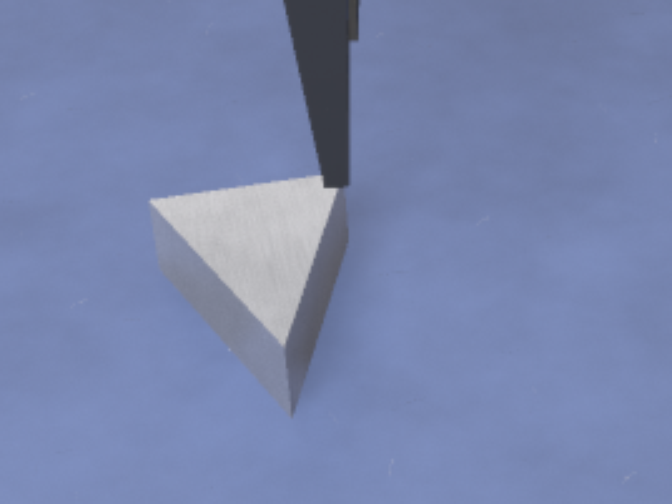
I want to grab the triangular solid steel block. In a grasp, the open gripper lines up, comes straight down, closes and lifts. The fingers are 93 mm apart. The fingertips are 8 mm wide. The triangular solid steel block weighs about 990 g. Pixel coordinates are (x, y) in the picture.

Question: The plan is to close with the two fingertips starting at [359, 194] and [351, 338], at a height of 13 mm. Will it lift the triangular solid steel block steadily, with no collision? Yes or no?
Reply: No
